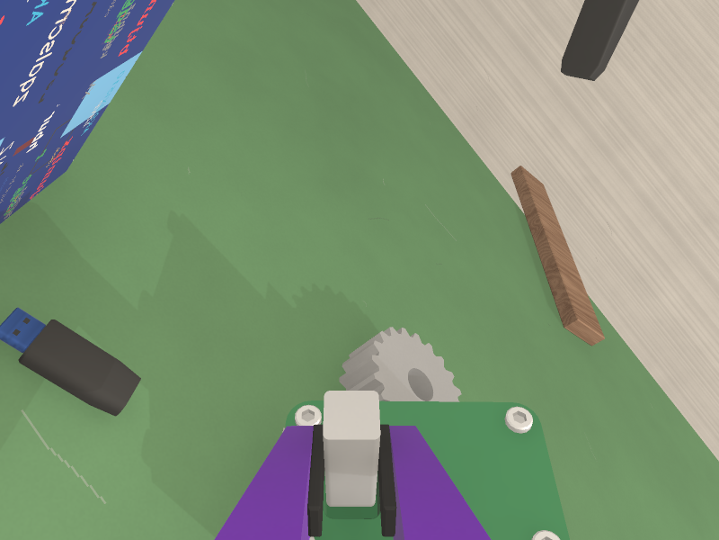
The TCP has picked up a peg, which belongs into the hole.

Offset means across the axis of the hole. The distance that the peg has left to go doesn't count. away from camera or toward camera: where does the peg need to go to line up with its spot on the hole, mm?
toward camera, 1 mm

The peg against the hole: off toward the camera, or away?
away
